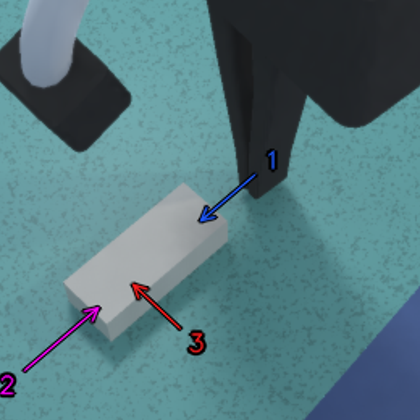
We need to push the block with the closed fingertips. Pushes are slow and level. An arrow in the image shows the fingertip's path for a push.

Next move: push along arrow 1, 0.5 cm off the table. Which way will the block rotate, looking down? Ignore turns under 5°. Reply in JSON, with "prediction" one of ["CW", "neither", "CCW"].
{"prediction": "neither"}
